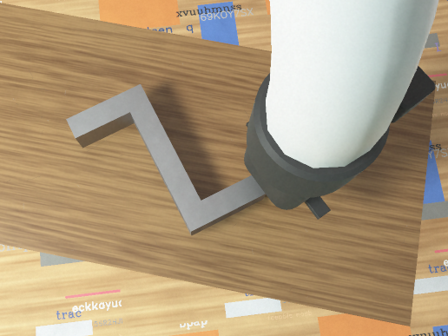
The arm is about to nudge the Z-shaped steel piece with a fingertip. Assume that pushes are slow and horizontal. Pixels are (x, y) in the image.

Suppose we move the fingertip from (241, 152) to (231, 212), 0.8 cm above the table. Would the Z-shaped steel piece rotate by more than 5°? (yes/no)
yes
